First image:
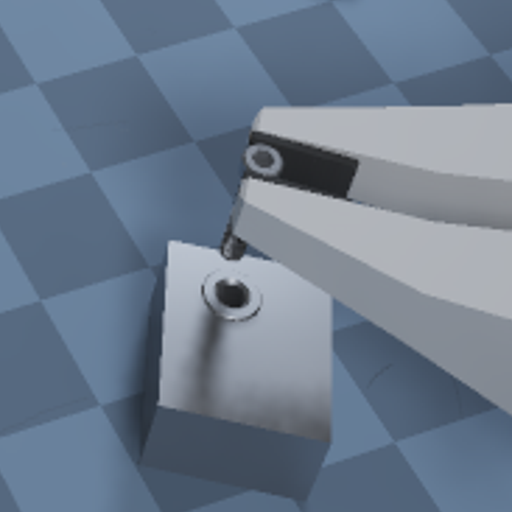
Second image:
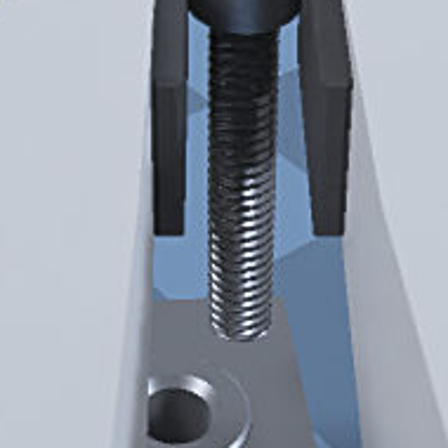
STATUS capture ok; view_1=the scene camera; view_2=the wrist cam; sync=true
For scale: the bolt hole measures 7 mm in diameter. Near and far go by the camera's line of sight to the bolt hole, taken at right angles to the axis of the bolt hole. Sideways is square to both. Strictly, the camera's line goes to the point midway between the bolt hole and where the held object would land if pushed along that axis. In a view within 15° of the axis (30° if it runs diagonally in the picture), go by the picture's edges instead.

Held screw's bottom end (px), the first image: (231, 252)
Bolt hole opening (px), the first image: (232, 293)
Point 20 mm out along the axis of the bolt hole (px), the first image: (248, 246)
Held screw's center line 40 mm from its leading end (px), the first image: (263, 159)
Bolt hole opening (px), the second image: (175, 408)
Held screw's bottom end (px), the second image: (239, 322)
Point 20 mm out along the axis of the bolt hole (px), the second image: (185, 242)
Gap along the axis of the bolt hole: 8.5 mm
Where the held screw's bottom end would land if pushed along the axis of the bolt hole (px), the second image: (234, 389)
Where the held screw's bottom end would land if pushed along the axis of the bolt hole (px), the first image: (224, 272)
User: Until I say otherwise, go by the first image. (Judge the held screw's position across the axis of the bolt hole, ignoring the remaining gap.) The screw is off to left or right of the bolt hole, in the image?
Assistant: Left
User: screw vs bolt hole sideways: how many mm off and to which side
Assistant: 3.3 mm, left
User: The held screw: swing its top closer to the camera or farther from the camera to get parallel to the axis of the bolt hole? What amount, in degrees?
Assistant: Farther, 3°
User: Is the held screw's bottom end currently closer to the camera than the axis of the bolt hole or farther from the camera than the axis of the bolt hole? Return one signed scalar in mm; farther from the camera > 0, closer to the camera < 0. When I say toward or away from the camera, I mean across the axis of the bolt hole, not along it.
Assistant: 5.2
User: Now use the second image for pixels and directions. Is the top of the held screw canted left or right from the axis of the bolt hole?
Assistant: Left
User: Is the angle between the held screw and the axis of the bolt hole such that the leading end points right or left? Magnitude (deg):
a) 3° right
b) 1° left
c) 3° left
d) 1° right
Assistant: a
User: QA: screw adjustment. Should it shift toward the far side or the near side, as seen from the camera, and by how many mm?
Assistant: Near side, 3.0 mm
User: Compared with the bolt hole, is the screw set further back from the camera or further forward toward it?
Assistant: Further back
